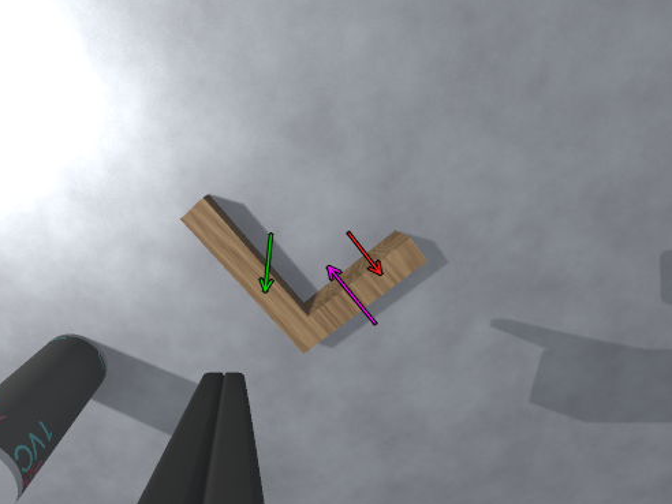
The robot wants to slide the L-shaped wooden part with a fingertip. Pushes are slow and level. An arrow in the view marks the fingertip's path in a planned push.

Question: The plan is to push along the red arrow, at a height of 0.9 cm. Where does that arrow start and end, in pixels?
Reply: From (348, 233) to (380, 273)

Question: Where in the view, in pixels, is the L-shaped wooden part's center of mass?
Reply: (298, 278)

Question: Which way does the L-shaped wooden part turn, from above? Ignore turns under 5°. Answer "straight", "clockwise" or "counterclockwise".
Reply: clockwise
